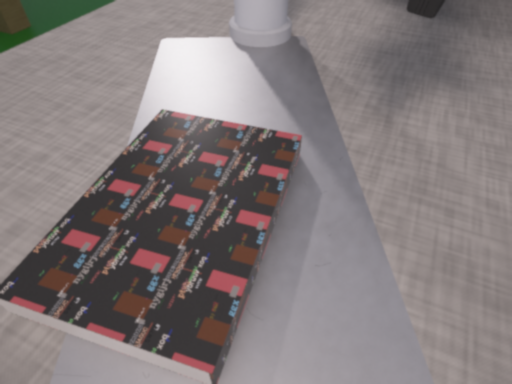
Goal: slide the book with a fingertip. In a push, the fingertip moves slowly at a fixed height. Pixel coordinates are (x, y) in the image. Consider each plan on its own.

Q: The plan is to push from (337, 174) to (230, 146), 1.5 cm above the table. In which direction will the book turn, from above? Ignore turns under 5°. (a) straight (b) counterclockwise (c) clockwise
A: b

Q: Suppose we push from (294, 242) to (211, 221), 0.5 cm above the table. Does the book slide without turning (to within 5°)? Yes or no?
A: Yes

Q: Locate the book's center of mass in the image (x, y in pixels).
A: (181, 208)

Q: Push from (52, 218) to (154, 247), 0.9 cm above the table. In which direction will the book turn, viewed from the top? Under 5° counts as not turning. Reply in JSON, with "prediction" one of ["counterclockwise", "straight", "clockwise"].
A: {"prediction": "counterclockwise"}

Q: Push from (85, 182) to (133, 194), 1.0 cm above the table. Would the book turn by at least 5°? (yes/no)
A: no
